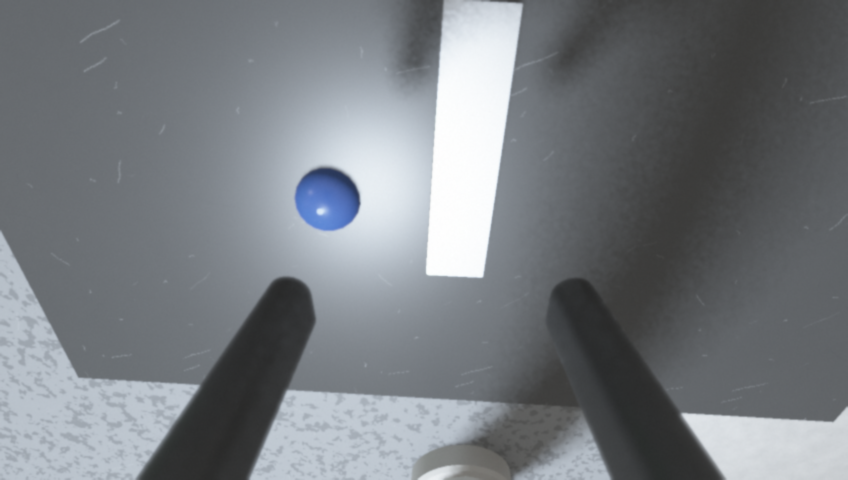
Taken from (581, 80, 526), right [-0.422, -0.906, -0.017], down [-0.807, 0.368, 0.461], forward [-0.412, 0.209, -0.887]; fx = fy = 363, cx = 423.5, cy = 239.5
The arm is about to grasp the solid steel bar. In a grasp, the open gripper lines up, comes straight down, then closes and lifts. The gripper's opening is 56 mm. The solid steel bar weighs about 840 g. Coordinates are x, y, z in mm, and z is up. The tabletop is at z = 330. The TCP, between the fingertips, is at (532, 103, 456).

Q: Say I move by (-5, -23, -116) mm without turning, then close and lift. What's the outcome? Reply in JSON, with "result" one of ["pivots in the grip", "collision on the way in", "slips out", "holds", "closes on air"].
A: {"result": "holds"}

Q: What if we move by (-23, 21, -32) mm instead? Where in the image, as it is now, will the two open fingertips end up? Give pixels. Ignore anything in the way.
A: (324, 315) and (481, 316)

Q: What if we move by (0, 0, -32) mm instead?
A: (343, 242) and (518, 243)

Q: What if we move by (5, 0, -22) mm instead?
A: (325, 243) and (519, 244)

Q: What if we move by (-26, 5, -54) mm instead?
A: (377, 273) and (515, 274)
